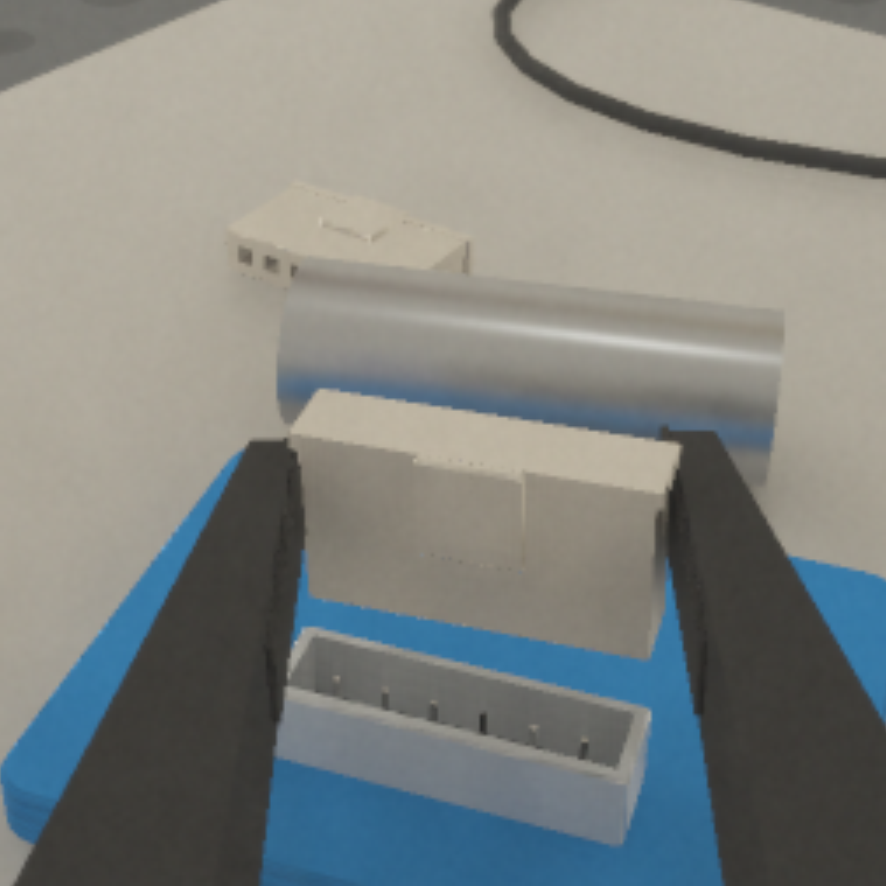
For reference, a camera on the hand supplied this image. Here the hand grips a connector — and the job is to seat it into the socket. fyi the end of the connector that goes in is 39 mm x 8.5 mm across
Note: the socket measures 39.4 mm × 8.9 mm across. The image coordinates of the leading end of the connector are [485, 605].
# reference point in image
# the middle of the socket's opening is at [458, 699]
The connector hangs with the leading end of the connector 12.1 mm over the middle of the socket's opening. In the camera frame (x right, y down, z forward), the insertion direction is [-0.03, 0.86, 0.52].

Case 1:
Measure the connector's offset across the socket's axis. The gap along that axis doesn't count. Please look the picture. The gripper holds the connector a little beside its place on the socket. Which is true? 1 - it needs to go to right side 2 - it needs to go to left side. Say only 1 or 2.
2
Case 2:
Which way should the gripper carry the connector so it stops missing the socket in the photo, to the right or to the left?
It should carry it to the left.
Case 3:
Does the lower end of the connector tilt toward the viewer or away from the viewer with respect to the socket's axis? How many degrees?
Toward, 1°
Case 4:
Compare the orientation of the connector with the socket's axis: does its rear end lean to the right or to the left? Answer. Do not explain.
Left
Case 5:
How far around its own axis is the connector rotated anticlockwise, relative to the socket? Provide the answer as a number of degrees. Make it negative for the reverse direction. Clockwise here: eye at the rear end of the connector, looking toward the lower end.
1
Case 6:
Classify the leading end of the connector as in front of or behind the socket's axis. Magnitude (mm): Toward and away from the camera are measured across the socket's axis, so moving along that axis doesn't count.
Behind, 2 mm
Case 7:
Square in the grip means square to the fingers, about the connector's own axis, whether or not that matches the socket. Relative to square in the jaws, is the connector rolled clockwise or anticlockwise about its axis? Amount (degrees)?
Clockwise, 17°
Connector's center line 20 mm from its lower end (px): [483, 459]
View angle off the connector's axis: 50°
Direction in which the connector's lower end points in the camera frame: [0.02, 0.86, 0.50]
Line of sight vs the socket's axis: 46°
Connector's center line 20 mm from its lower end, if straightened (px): [491, 461]
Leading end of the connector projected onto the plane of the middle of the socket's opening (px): [482, 685]
